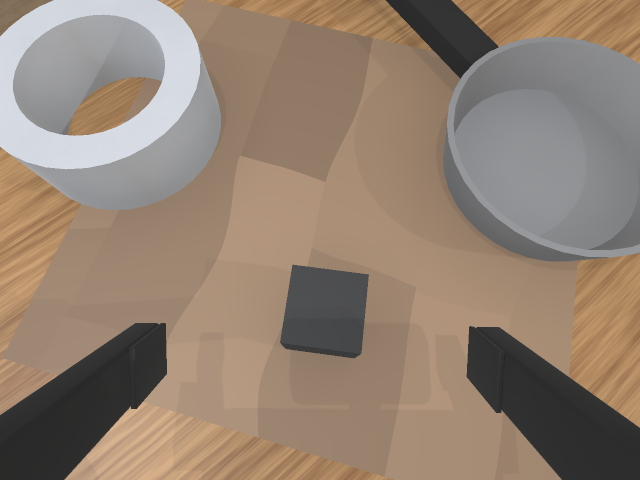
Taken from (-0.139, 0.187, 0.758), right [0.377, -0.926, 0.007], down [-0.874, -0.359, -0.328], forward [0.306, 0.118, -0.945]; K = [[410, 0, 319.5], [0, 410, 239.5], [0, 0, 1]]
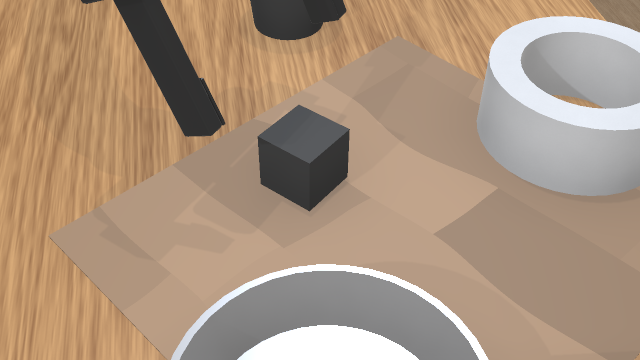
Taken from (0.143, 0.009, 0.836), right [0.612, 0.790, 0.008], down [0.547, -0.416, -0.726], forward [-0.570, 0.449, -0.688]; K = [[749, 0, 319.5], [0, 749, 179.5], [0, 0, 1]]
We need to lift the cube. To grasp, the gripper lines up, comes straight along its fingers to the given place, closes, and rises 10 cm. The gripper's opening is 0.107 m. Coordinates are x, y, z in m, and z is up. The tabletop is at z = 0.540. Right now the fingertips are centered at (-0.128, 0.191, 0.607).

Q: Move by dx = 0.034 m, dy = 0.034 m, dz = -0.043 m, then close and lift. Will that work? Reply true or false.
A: true

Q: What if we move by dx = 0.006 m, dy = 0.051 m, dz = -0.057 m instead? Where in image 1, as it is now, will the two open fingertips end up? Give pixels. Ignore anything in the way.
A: (123, 306) and (334, 308)

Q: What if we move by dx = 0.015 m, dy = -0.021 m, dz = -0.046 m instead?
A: (256, 342) and (485, 344)

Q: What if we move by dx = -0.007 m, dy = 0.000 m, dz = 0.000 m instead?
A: (156, 368) and (461, 372)

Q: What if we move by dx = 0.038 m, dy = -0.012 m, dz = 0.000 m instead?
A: (243, 265) and (524, 269)
